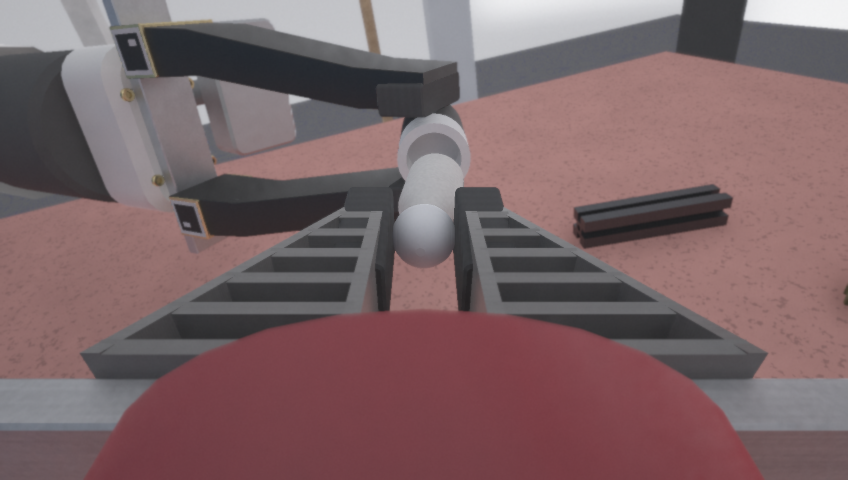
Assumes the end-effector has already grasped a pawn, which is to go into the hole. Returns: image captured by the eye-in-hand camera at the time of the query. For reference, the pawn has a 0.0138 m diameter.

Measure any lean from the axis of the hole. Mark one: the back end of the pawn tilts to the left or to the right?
left
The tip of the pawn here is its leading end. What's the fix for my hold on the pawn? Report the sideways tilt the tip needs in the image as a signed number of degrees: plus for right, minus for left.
-6°
